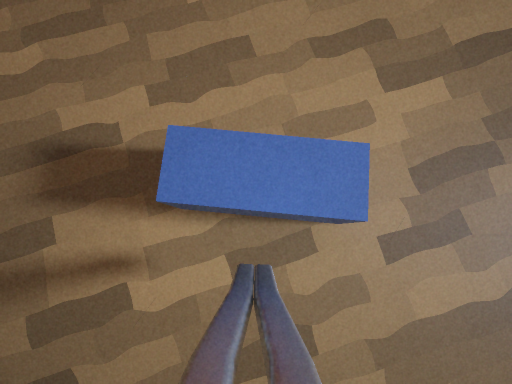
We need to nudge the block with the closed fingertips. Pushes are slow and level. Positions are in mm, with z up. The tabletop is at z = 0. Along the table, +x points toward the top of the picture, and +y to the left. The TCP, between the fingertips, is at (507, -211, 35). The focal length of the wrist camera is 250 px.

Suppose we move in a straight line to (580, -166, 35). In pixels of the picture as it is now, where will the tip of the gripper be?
(175, 140)

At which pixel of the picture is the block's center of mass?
(263, 180)

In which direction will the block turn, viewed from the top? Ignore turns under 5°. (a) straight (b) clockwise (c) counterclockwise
b
